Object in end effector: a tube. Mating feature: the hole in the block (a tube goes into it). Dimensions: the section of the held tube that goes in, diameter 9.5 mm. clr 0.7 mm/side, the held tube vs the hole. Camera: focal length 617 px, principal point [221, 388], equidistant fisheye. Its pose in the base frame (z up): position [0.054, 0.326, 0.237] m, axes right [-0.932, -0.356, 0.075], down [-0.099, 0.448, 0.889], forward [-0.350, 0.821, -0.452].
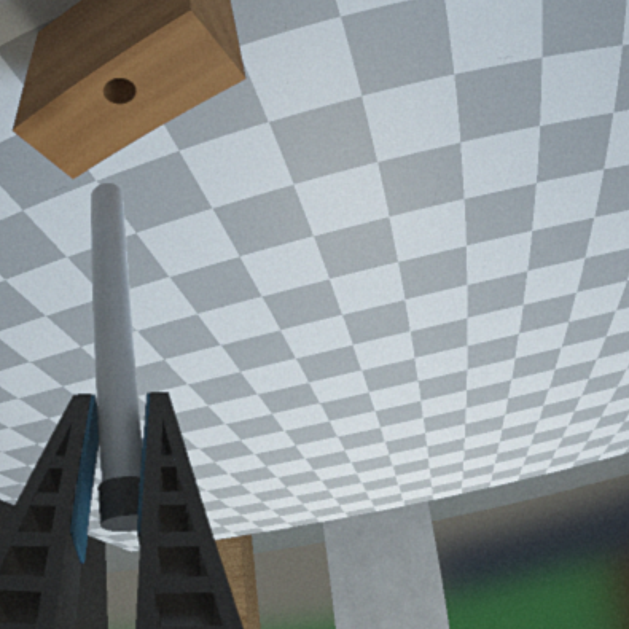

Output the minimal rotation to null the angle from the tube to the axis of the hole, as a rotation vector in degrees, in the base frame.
[-3, 3, 0]
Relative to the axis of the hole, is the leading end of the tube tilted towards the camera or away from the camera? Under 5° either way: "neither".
neither
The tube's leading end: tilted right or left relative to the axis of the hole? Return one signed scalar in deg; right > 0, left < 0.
-3
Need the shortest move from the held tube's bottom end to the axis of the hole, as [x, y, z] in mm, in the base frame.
[-0.2, -9.2, 0.0]
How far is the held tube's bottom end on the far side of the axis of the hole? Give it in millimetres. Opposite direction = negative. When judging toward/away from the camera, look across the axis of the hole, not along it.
9.0
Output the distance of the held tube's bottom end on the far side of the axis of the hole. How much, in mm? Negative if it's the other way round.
9.0
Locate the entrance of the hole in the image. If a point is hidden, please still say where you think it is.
[119, 91]
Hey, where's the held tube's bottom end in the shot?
[106, 193]
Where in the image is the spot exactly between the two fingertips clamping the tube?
[123, 410]
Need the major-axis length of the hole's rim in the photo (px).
34
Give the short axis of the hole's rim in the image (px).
26
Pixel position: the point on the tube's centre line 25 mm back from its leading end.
[109, 257]
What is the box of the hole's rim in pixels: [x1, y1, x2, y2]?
[102, 77, 136, 104]
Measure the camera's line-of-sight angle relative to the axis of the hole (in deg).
35
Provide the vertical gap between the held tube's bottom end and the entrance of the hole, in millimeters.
39.4
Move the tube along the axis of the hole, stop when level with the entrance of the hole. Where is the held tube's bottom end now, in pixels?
[112, 112]
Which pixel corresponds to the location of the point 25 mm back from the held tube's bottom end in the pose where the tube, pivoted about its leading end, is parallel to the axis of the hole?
[103, 260]
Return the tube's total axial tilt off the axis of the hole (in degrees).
4
